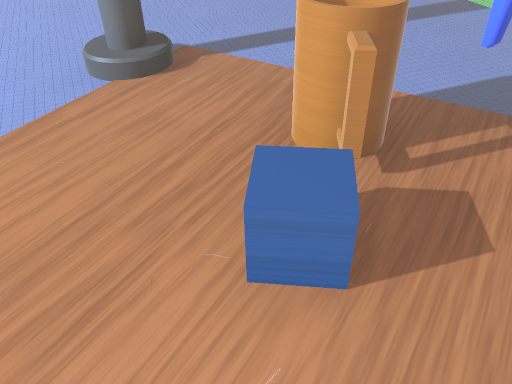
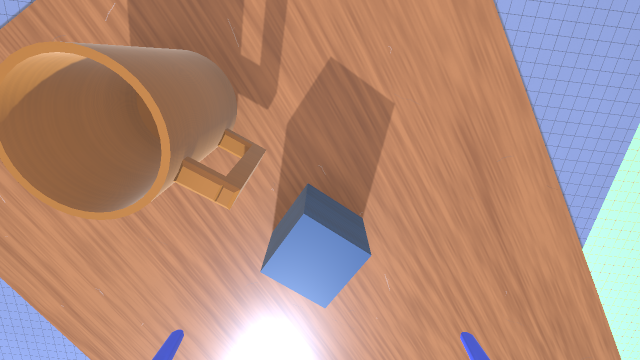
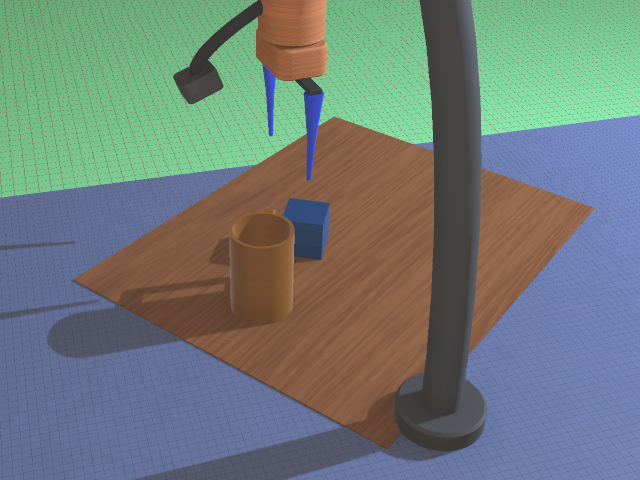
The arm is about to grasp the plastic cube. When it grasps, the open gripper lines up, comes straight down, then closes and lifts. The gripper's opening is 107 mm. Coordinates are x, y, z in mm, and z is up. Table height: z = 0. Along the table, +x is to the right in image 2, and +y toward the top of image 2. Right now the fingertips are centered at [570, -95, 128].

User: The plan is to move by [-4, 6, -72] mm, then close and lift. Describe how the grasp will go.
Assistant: The fingers miss it, and close on air.

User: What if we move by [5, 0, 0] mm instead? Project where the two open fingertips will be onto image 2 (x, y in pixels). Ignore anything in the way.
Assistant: [197, 333] and [474, 335]

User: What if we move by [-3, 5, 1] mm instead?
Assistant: [172, 325] and [455, 327]
